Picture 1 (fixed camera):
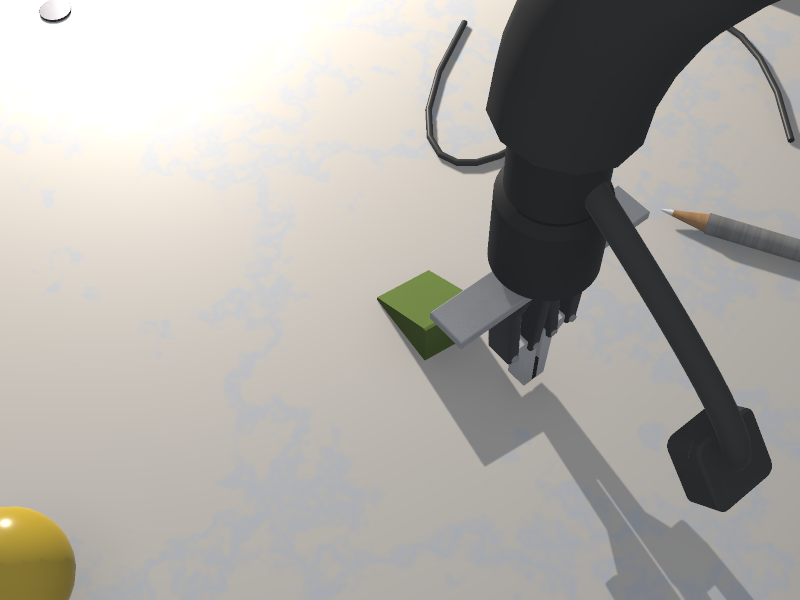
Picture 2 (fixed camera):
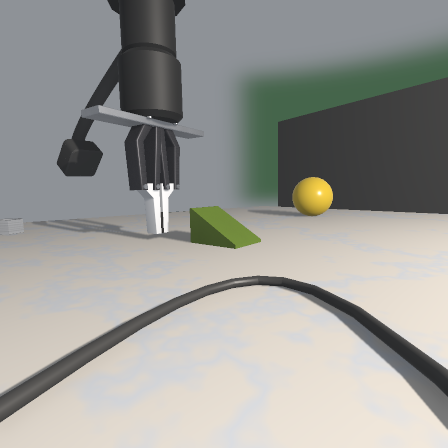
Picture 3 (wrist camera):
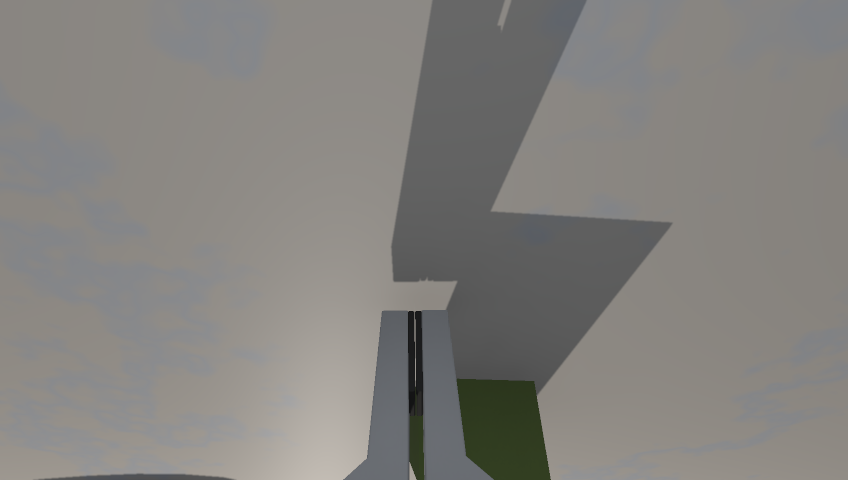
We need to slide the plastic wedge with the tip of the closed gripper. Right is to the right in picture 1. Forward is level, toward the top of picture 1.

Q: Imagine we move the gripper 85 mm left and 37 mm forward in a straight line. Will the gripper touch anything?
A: Yes.
